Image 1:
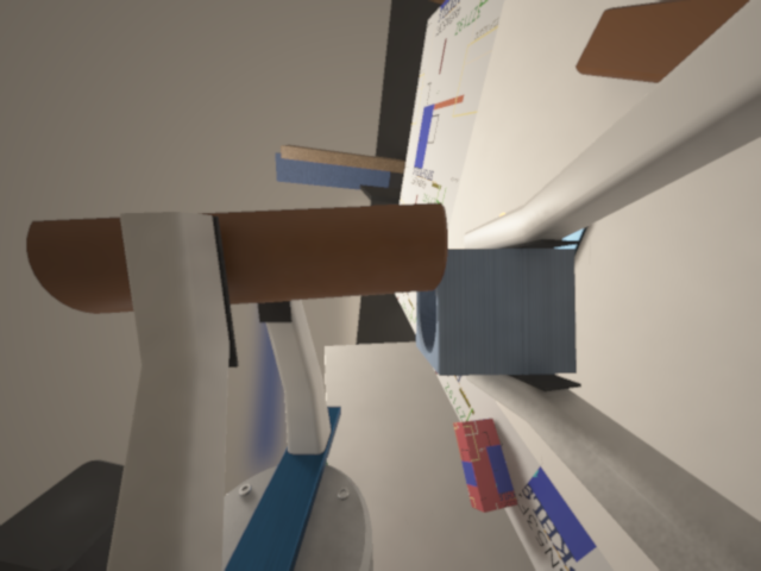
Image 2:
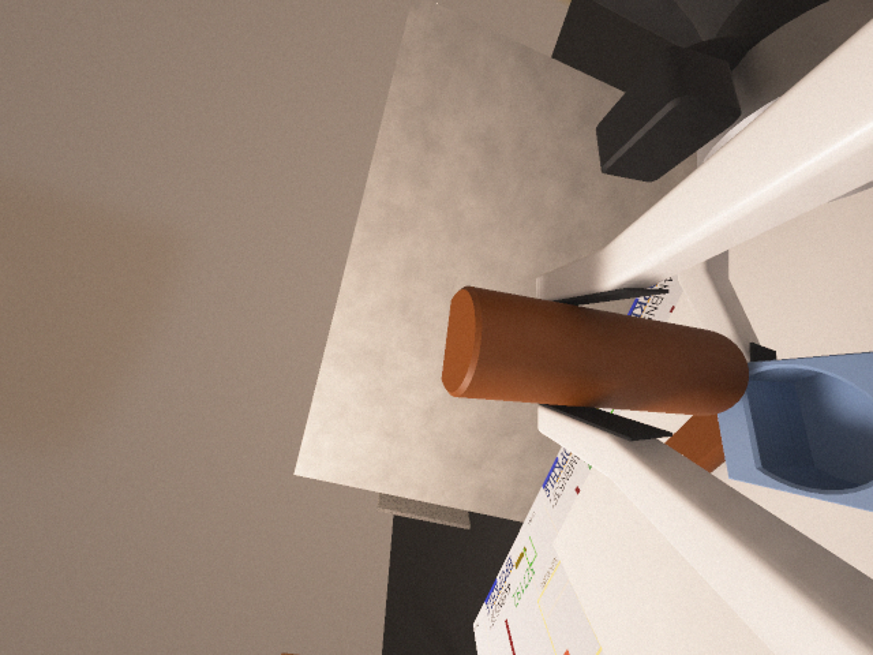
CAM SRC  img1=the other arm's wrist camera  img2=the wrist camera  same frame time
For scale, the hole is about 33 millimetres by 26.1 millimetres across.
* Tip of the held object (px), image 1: [431, 238]
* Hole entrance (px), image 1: [424, 307]
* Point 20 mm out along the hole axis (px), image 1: [370, 308]
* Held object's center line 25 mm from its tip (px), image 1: [350, 243]
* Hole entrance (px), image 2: [791, 424]
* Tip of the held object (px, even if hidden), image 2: [696, 371]
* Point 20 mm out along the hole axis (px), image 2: [739, 423]
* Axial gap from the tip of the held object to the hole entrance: 1.2 mm
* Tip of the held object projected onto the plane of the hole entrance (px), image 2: [698, 371]
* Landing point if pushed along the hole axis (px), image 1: [435, 238]
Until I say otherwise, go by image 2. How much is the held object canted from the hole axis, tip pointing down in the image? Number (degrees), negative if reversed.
2.1
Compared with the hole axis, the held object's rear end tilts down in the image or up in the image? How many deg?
2.1° up
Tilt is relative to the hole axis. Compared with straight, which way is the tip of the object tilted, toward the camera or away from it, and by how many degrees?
Away from the camera, 3.3°
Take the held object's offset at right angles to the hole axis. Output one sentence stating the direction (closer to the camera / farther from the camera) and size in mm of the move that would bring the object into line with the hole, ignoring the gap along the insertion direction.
Move it 23.3 mm closer to the camera.
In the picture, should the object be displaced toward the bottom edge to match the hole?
Yes
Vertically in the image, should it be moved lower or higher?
Lower
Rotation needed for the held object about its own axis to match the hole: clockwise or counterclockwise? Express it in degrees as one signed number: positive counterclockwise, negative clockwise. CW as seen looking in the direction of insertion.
11.3
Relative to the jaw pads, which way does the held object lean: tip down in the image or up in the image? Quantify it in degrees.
7.8° down
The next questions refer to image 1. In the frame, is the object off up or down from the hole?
up
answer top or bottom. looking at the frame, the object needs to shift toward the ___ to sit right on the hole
bottom
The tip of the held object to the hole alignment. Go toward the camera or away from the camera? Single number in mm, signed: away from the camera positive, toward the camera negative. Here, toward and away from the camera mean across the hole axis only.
15.9
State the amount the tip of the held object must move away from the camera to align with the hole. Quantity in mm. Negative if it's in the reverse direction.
15.9
